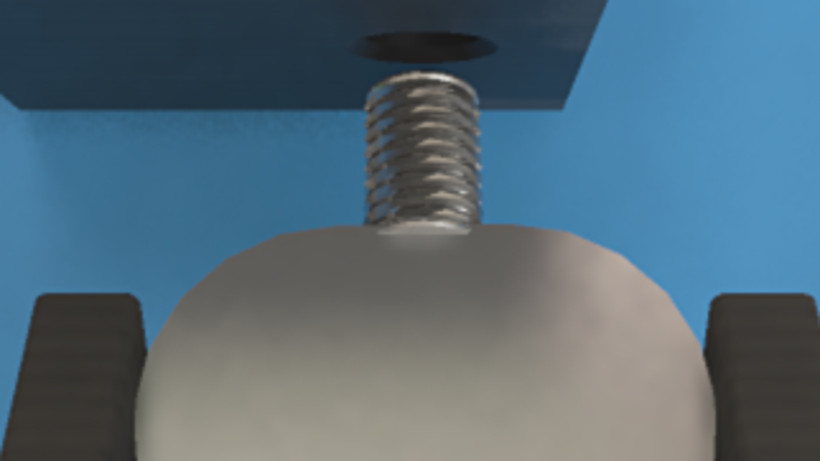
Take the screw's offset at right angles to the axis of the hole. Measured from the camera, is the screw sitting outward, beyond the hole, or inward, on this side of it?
Outward
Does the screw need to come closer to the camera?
Yes.
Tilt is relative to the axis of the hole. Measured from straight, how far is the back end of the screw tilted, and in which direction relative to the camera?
21°, toward the camera
